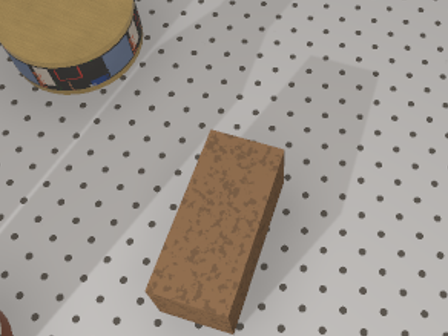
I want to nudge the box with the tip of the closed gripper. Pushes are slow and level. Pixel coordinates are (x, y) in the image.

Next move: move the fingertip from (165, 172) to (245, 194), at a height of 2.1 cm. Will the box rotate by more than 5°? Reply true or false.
true
